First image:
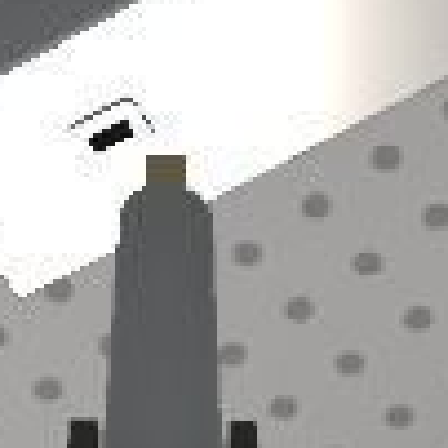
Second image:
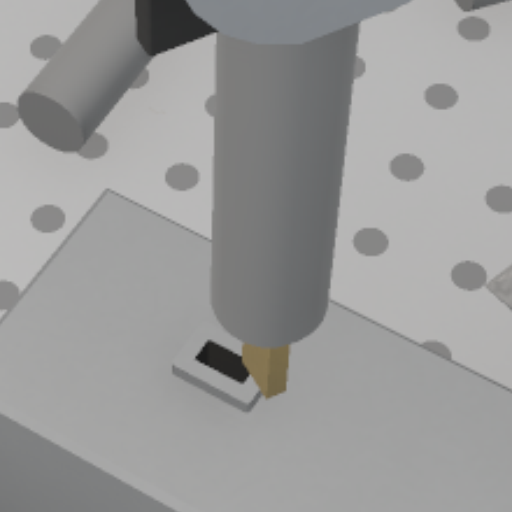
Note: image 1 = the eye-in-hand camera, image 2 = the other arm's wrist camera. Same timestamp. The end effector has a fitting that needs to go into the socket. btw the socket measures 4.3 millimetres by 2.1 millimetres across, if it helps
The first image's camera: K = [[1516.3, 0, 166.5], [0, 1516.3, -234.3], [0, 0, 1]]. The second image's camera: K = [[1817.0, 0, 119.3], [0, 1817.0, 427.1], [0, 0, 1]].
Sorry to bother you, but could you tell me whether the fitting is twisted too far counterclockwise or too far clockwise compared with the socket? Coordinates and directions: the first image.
Clockwise
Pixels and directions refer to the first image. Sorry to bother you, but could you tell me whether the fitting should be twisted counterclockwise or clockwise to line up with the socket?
Counterclockwise
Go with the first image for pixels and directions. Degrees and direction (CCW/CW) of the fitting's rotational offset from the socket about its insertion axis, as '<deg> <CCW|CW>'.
31 CW
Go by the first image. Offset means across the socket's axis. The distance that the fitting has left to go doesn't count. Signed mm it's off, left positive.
-5.0 mm
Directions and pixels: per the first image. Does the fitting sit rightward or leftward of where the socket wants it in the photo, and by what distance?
Rightward, 5.0 mm
